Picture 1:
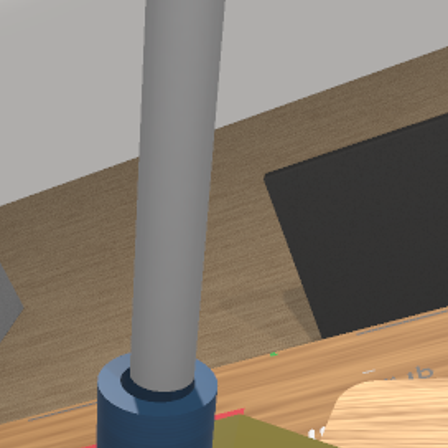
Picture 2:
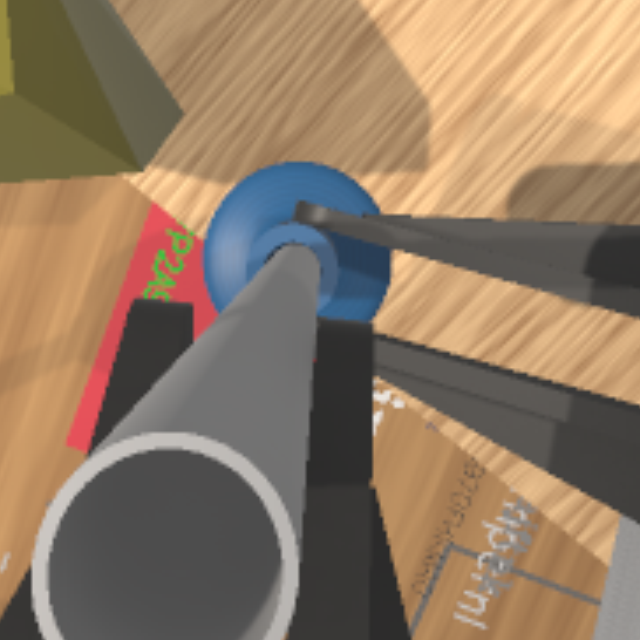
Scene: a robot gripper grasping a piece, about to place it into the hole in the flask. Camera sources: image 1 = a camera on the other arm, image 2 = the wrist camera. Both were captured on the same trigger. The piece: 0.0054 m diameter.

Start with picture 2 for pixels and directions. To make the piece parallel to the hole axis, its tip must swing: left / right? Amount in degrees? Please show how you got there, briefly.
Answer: Tip at (295, 269)
50 mm back along its center line: (282, 297)
If it were straight, that would be at (282, 301)
The difference has a component of 0.2 px right
At about 12.92 px/mm, that's 0.2 / 12.92 = 0.0 mm
Its tail end leans asin(0.0 / 50) = 0° that way
=> 0°
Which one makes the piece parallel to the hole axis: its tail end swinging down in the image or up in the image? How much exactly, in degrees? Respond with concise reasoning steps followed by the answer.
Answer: Tip at (295, 269)
50 mm back along its center line: (282, 297)
If it were straight, that would be at (282, 301)
The difference has a component of 3.3 px up in the image
At about 13.38 px/mm, that's 3.3 / 13.38 = 0.2 mm
Its tail end leans asin(0.2 / 50) = 0° that way
=> 0°
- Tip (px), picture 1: (162, 373)
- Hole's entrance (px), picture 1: (157, 380)
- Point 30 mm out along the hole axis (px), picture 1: (178, 8)
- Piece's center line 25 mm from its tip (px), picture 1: (181, 69)
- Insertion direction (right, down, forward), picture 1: [-0.06, 0.92, 0.39]
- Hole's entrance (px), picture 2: (292, 271)
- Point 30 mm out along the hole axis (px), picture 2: (285, 288)
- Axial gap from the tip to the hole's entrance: 0.9 mm
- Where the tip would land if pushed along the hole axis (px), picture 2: (295, 269)
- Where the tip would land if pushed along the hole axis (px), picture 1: (161, 382)
